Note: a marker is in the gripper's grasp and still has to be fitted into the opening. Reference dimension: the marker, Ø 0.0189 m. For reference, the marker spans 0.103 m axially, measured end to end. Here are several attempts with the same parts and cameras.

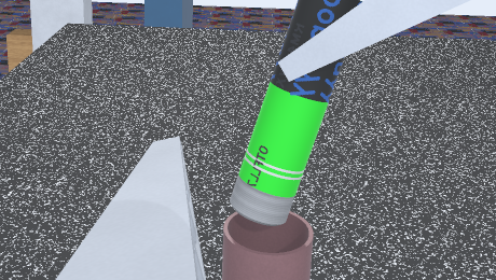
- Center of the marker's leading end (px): [256, 212]

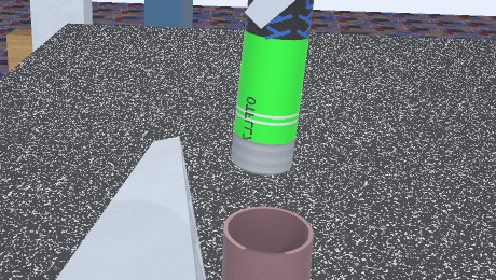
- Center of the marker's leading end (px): [260, 163]

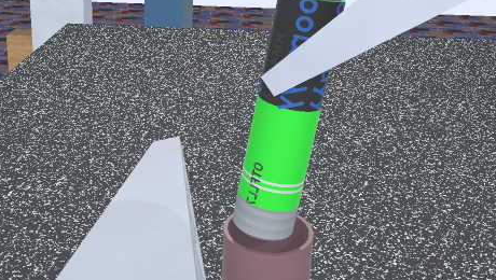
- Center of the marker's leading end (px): [261, 226]

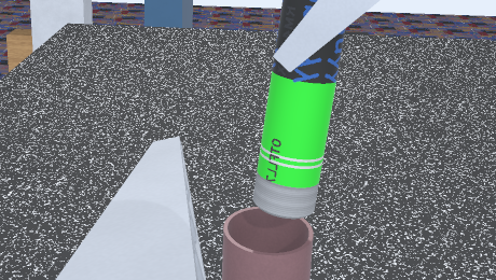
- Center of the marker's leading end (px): [283, 206]

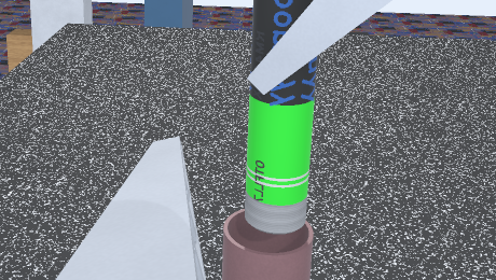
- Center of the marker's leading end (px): [274, 219]

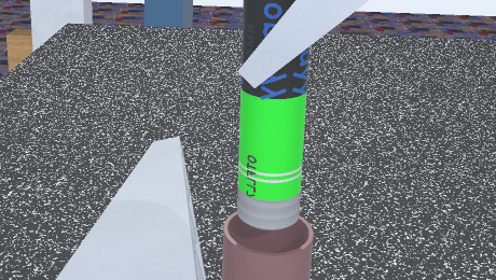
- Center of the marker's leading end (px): [267, 215]

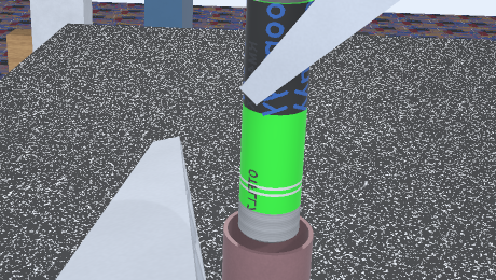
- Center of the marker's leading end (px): [268, 227]

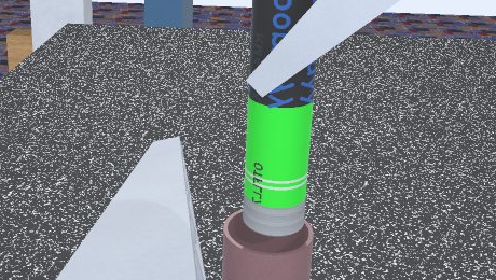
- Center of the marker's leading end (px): [273, 221]
